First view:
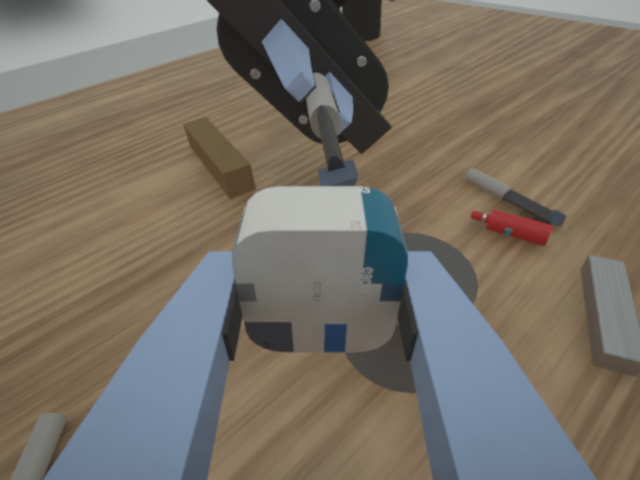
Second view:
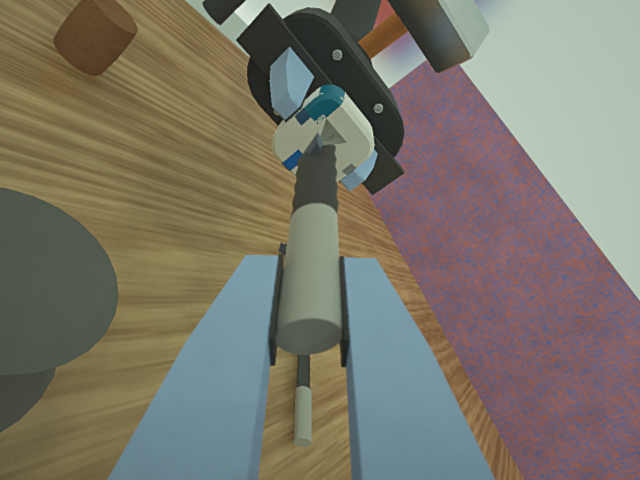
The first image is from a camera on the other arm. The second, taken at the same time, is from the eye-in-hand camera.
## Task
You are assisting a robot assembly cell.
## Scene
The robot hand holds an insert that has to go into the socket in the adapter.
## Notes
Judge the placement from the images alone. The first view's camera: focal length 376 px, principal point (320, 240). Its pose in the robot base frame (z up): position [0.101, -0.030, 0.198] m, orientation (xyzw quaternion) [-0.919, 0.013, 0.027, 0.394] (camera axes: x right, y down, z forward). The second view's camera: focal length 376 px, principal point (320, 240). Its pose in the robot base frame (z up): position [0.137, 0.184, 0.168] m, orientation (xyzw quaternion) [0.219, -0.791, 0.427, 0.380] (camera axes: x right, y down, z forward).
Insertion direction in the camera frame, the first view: [0.00, 0.64, -0.76]
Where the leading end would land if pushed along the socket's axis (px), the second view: (320, 130)
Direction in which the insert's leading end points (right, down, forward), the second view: [0.01, -0.63, 0.78]
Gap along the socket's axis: 18.4 mm

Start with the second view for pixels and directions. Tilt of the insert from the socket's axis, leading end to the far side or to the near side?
Near side

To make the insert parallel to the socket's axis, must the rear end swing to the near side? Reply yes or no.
Yes

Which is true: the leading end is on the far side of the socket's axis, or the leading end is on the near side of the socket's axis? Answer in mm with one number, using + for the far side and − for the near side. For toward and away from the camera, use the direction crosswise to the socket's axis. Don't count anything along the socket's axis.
-1.8

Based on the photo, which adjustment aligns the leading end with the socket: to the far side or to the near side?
Far side
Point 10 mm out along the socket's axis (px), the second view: (328, 145)

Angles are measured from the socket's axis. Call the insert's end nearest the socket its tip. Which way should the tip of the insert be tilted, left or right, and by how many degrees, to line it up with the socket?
Right, 4 degrees

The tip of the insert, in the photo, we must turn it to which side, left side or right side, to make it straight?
right
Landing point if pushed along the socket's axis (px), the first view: (346, 234)
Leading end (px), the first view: (342, 191)
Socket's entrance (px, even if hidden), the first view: (326, 230)
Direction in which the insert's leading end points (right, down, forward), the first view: [0.09, 0.64, -0.76]

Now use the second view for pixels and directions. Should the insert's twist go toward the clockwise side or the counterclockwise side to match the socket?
counterclockwise

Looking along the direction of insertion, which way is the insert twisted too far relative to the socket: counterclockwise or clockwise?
clockwise
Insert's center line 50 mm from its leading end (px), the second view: (313, 231)
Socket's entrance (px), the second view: (329, 136)
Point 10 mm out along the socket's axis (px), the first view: (326, 205)
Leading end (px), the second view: (316, 147)

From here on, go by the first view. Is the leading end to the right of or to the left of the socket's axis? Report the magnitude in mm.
Right, 4.3 mm
